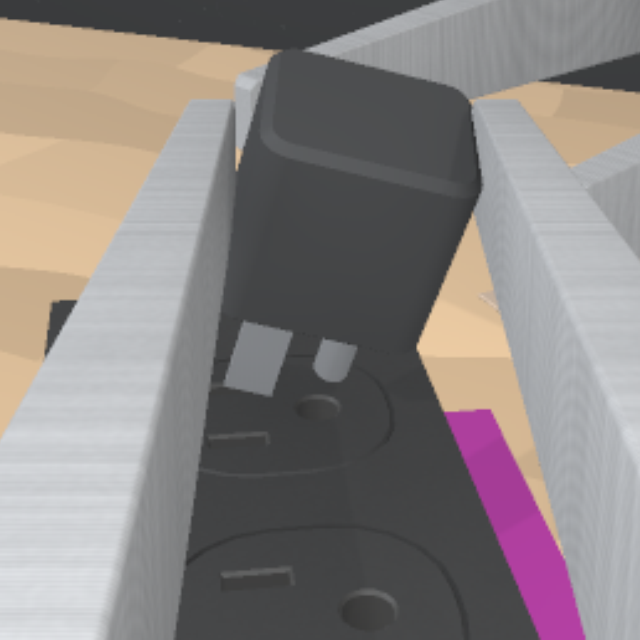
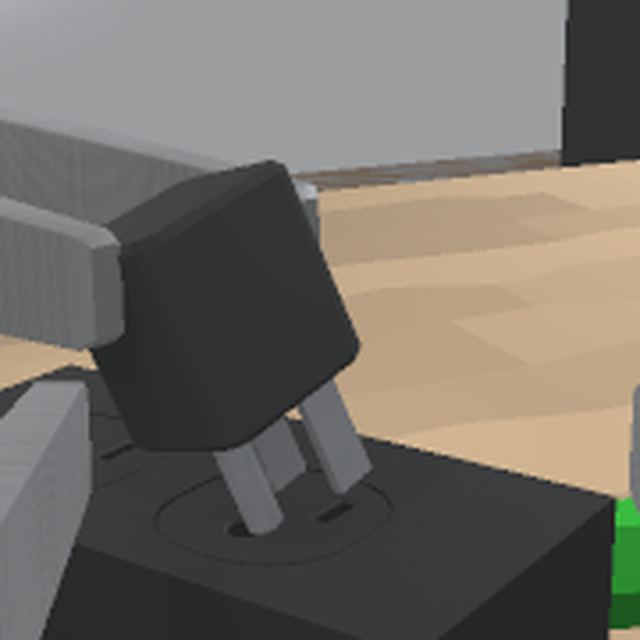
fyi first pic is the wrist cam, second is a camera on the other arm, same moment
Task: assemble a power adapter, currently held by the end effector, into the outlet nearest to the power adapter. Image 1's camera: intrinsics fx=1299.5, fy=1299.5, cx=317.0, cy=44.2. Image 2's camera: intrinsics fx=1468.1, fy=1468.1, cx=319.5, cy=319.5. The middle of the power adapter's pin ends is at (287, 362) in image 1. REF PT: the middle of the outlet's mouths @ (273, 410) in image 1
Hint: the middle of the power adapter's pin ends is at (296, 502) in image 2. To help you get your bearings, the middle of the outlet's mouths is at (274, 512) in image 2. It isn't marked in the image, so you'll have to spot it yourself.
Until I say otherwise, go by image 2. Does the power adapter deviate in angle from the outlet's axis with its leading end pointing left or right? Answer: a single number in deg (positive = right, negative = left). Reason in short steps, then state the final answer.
Leading end at (296, 502)
30 mm back along its center line: (205, 299)
If it were straight, that would be at (294, 282)
The difference has a component of 89.1 px left
At about 7.96 px/mm, that's 89.1 / 7.96 = 11.2 mm
Its tail end leans asin(11.2 / 30) = 22° that way, so its leading end points right
So: 22
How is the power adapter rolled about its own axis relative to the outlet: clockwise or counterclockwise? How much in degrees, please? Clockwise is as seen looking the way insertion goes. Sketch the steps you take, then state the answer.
Across its leading end, its midline runs from (255, 537) to (335, 470)
Matched to the outlet, that would run from (261, 537) to (329, 470)
So it's rolled about 8° clockwise
So: 8° clockwise
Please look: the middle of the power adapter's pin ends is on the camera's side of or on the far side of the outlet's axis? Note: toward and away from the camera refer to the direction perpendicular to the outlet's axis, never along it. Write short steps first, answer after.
Image 2: leading end at (296, 502), outlet at (274, 512)
Image 1: leading end at (287, 362), outlet at (273, 410)
Let g be the gap along the axis, d the offset away from image 2's camera, and s the offset to the right in image 2
s ≈ 3.0 mm
In image 2 it looks 1.2 mm out along the axis: 0.91 g + 0.41 d = 1.2
In image 1 it looks 2.1 mm across the axis (right is positive): -0.74 d - 0.67 s = 2.1
Solving: g = 3.8 mm, d = -5.6 mm
So: camera's side
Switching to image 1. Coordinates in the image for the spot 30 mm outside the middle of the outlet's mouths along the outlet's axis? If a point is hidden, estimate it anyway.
(271, 199)
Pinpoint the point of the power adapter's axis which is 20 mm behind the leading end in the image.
(325, 253)
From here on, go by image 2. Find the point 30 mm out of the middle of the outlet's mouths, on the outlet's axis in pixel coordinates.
(270, 299)
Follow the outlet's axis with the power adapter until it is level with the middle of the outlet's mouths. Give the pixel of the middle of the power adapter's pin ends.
(297, 529)
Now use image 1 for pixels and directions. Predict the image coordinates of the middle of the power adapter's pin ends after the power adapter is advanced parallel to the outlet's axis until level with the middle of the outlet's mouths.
(288, 386)
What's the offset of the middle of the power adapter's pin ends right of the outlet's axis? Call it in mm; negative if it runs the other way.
2.0
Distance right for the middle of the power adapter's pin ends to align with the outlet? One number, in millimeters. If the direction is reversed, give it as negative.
-2.0
